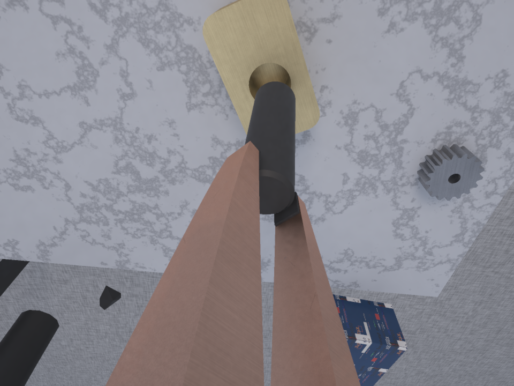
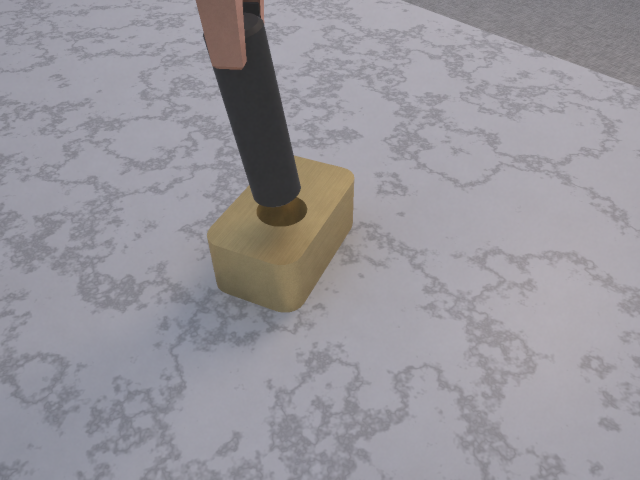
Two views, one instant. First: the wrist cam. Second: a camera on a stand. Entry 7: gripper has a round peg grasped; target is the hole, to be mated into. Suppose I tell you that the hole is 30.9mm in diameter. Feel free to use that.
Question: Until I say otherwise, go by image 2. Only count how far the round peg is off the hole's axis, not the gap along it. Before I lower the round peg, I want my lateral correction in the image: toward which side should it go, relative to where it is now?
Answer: The right.
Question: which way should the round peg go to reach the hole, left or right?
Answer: right
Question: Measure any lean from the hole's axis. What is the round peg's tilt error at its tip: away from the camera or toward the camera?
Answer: The tip is off by 2° away from the camera.
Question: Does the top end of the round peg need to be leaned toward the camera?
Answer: No
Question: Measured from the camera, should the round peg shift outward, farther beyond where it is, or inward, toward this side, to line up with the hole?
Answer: Outward
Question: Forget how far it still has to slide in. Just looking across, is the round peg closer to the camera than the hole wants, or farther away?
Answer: closer
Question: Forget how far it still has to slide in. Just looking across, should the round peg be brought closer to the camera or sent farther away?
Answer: farther away
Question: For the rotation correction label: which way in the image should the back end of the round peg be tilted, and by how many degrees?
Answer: Right, 8°
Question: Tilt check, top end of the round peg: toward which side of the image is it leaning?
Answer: Left
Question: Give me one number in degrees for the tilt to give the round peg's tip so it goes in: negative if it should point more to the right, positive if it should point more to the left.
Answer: +8°
